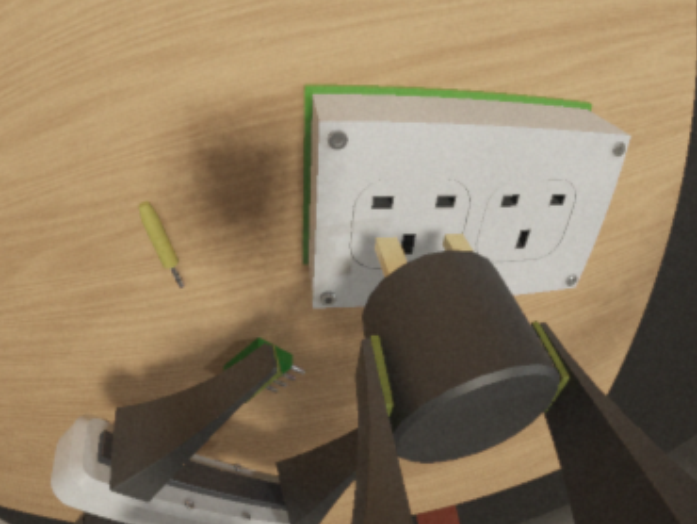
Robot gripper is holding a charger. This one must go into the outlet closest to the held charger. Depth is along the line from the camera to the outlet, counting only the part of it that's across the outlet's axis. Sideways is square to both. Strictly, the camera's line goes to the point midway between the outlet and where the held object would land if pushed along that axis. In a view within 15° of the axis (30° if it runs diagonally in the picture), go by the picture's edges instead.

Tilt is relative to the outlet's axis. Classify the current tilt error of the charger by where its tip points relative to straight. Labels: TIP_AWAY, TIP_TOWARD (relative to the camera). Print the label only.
TIP_TOWARD

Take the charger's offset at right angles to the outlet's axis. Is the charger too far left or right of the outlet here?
left

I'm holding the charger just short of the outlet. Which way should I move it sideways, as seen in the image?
Right.

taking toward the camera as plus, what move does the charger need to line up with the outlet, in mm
+4 mm
